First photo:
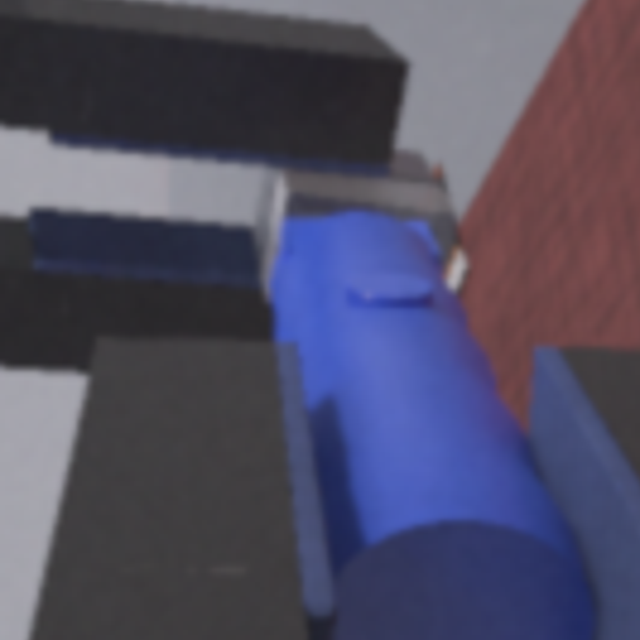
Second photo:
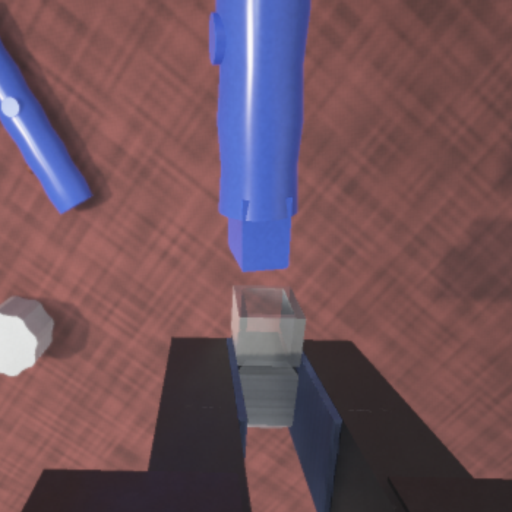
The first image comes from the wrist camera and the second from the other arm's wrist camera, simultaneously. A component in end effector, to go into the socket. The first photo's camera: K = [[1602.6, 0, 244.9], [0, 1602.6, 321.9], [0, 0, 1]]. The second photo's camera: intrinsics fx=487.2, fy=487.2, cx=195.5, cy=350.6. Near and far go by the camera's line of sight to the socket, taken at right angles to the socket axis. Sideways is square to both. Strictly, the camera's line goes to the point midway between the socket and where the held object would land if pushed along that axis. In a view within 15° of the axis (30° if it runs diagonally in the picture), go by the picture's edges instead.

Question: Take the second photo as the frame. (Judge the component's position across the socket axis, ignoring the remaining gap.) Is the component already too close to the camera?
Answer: Yes

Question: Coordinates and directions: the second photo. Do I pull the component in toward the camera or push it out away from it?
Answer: Push it out away from the camera, 3.1 mm.

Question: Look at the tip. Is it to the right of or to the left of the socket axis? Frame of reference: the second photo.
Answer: Left

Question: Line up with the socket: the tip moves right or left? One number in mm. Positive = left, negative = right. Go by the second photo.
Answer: -2.4

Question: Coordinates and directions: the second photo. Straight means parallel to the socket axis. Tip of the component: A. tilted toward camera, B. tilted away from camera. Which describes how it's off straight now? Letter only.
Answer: B

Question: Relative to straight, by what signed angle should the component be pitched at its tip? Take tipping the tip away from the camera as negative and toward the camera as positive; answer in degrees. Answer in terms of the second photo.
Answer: +3°

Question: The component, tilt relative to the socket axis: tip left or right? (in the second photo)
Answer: Right

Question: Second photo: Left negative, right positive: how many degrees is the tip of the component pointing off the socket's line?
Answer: 3°

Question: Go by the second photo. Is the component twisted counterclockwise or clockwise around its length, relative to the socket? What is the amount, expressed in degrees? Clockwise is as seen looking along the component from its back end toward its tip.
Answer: Counterclockwise, 7°

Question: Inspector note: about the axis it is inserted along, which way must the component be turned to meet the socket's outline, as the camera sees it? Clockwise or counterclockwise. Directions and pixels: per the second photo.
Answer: clockwise

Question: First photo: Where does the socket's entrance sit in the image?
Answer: (362, 259)

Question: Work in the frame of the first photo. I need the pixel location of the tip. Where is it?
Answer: (350, 258)

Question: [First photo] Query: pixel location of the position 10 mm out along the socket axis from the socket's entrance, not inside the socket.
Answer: (376, 295)

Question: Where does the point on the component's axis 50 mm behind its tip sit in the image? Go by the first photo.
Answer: (414, 480)

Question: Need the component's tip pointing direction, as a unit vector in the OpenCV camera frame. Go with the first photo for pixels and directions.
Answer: [-0.02, -0.31, 0.95]

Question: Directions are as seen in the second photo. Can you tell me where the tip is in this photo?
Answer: (256, 257)

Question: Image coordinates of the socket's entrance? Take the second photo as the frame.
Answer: (266, 300)

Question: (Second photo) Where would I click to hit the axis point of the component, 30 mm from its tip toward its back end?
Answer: (261, 53)

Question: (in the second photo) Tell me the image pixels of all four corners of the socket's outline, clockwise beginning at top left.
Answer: (242, 287), (283, 288), (294, 314), (247, 313)

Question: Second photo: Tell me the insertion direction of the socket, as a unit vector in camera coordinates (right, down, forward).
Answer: [-0.02, 0.89, 0.45]

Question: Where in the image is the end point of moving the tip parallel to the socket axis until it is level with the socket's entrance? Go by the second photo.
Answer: (253, 305)

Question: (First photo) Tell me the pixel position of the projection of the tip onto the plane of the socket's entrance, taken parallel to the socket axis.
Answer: (338, 228)

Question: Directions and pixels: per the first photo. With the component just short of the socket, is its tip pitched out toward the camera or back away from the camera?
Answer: Back away from the camera

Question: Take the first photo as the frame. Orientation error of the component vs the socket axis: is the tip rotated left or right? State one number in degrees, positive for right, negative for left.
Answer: 1

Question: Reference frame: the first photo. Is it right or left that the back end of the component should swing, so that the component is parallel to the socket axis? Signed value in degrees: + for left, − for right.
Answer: -1
